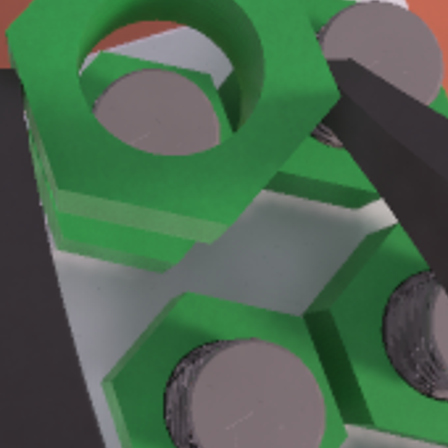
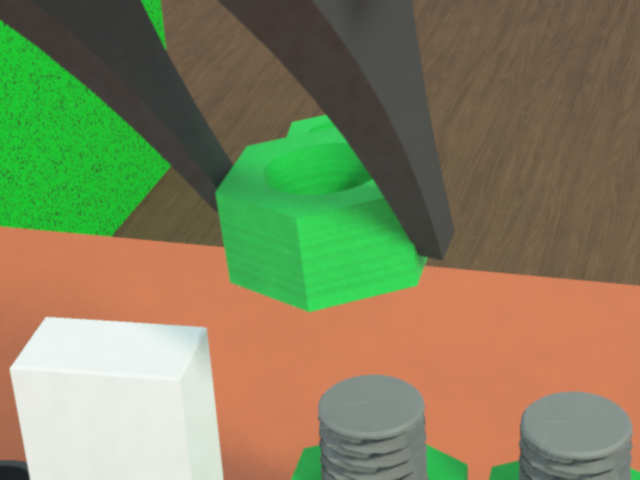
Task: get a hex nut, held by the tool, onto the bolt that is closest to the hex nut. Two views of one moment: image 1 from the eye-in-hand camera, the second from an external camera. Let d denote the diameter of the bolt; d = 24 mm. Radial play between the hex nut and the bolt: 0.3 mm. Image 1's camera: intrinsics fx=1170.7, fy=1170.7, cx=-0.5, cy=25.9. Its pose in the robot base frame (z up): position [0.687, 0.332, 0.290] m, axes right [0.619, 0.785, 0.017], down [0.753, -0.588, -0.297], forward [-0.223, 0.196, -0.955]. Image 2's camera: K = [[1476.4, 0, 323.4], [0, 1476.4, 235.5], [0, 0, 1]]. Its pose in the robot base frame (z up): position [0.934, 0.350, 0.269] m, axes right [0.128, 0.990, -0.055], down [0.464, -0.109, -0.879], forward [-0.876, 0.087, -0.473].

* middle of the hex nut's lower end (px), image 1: (157, 99)
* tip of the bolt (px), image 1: (155, 129)
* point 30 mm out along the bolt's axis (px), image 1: (183, 88)
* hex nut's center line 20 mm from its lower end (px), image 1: (170, 64)
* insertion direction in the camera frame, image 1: [-0.02, 0.30, 0.95]
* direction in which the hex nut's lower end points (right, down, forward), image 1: [0.05, 0.29, 0.95]
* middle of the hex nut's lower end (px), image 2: (334, 258)
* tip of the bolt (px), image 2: (370, 402)
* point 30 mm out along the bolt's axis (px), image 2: (365, 282)
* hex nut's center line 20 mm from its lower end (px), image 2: (323, 169)
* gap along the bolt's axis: 36.2 mm
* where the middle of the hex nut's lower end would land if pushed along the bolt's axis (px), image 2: (343, 404)
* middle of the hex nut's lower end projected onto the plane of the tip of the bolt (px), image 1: (128, 148)
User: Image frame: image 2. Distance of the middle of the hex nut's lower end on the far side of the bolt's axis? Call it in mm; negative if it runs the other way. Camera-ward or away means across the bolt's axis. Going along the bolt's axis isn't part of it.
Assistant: -0.2
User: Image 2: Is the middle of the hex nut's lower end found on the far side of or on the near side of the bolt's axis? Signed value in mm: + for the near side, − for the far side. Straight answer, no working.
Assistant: 0.2
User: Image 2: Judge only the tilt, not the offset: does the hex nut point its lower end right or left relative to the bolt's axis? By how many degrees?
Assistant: right, 3.3 degrees
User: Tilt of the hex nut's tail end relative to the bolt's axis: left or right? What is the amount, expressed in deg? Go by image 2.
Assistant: left, 3.3 degrees
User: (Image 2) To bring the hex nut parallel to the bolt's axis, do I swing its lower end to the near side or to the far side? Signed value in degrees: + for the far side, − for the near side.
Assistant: 1.8
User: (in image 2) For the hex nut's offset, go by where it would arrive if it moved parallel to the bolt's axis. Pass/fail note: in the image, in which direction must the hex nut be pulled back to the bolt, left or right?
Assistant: Right
